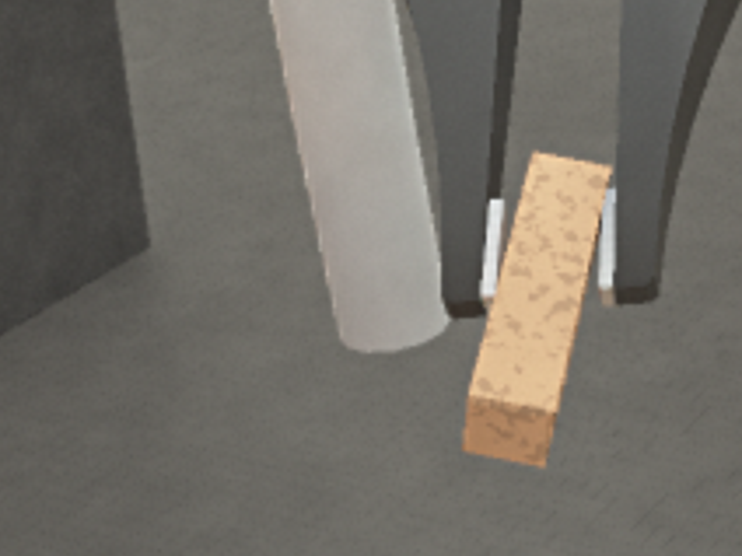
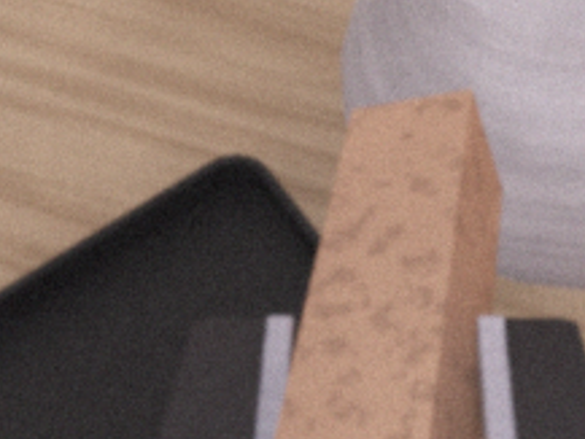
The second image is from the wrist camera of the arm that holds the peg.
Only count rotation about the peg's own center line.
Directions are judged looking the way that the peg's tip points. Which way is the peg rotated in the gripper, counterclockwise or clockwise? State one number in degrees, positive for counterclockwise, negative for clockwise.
16
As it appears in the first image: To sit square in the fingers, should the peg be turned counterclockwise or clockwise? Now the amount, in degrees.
Counterclockwise, 16°
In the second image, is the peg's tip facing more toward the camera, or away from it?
Away
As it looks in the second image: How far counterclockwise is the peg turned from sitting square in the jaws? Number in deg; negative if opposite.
16
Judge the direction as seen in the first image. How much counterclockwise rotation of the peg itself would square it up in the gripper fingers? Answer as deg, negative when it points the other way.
16
